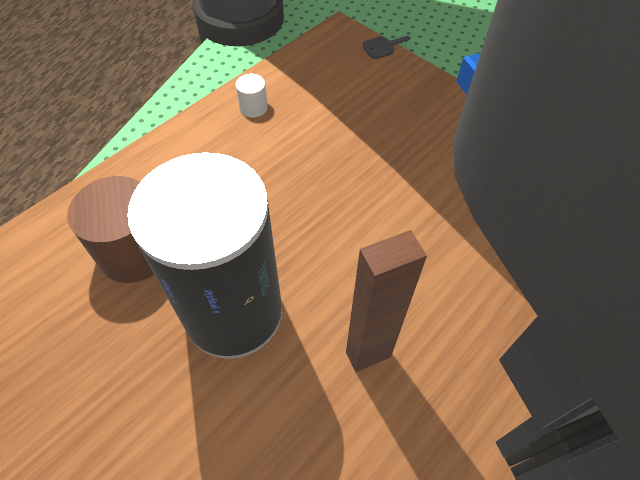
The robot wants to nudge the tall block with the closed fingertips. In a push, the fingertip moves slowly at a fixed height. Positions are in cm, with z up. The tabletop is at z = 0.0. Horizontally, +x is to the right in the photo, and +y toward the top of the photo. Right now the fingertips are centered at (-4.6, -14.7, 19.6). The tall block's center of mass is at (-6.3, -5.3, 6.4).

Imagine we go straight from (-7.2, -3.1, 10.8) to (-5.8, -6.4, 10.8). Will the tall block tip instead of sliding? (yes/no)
yes
